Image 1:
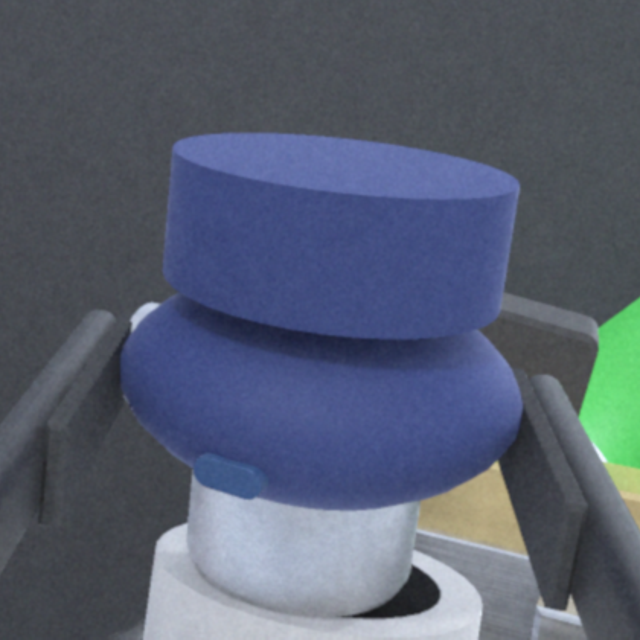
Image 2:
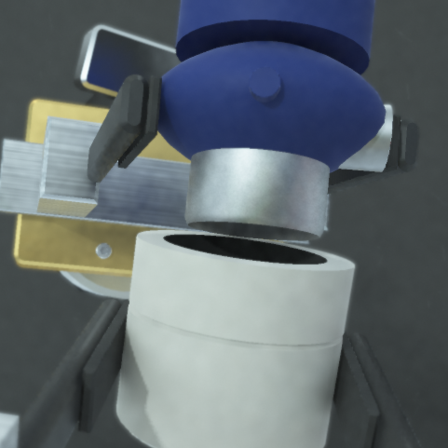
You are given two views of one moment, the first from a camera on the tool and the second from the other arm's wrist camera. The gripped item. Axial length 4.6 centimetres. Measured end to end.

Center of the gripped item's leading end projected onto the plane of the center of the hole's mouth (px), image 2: (250, 245)
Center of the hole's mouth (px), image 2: (244, 248)
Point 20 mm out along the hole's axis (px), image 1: (340, 403)
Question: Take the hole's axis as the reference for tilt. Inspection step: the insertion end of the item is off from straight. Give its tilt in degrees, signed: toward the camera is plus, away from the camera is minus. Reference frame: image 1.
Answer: -12°
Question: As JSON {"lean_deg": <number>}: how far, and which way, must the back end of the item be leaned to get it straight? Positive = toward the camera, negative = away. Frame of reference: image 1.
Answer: {"lean_deg": -12}
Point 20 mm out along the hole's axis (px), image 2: (260, 135)
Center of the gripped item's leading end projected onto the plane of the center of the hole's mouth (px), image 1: (293, 578)
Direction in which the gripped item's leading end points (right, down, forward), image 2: [-0.11, 0.99, -0.07]
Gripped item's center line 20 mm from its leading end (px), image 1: (316, 392)
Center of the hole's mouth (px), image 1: (316, 569)
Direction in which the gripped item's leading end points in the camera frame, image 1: [-0.09, 0.97, 0.23]
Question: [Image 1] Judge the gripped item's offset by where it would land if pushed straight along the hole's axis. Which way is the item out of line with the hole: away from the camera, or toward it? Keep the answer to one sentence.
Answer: It is out of line toward the camera.
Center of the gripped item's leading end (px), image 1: (297, 555)
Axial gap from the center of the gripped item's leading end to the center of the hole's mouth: 2.6 mm
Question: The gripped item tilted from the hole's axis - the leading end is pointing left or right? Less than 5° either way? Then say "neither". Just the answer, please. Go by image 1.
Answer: neither
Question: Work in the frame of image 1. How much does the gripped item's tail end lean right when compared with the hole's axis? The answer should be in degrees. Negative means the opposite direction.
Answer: -1
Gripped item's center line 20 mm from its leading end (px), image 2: (263, 126)
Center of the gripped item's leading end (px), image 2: (252, 231)
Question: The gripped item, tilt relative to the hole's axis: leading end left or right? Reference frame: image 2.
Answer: Right
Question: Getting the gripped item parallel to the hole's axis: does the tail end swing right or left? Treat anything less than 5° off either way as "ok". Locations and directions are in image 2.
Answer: ok
